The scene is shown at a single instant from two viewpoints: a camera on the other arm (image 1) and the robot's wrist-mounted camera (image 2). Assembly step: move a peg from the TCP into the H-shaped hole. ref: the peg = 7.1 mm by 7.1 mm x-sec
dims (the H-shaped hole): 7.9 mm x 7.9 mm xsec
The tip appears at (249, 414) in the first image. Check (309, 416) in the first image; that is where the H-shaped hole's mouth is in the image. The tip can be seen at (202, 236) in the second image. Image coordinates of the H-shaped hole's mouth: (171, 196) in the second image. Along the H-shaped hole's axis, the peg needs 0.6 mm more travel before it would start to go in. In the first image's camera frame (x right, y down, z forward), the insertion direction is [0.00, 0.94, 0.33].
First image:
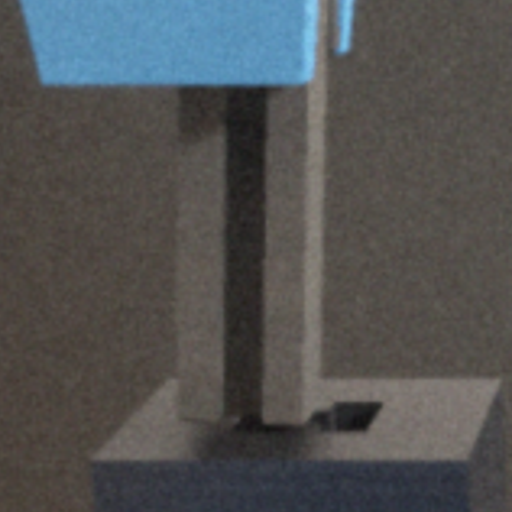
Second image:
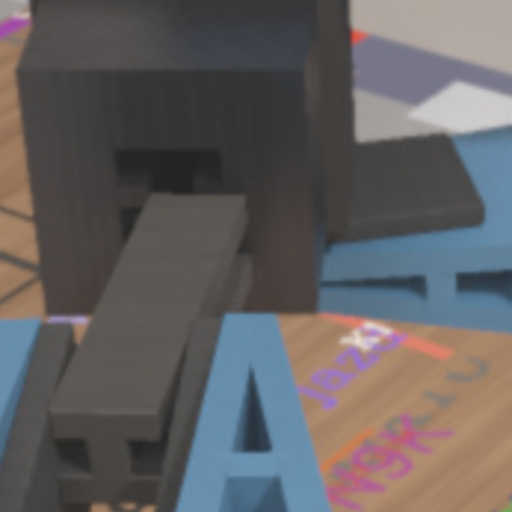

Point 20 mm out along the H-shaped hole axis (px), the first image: (289, 70)
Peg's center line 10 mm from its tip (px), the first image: (251, 241)
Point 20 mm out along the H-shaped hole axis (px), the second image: (137, 341)
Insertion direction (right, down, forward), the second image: [-0.01, -0.55, 0.83]
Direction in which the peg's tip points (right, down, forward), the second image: [0.07, -0.50, 0.86]
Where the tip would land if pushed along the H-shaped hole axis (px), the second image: (203, 232)
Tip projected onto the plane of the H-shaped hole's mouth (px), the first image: (250, 425)

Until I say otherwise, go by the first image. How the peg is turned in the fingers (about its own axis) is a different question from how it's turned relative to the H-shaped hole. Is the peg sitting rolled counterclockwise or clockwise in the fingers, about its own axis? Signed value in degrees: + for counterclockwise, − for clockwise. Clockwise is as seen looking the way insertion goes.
0

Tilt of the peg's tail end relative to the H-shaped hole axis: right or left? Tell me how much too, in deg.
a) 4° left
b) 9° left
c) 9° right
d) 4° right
d

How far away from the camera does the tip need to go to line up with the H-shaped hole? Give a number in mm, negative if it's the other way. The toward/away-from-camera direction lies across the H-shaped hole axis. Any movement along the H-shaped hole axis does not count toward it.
1.6

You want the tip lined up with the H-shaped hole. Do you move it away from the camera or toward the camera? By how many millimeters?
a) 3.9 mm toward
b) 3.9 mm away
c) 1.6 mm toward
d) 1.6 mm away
d

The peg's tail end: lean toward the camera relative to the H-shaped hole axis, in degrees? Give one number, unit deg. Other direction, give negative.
-4

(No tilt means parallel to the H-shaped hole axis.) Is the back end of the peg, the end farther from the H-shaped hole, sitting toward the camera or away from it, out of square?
Away from it

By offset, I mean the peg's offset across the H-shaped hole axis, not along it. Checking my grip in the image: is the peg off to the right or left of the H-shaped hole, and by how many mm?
Left, 3.4 mm

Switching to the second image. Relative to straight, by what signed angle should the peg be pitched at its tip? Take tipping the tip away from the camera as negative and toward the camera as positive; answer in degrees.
+2°

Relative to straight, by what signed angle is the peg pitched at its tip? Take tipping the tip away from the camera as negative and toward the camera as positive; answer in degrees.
-2°
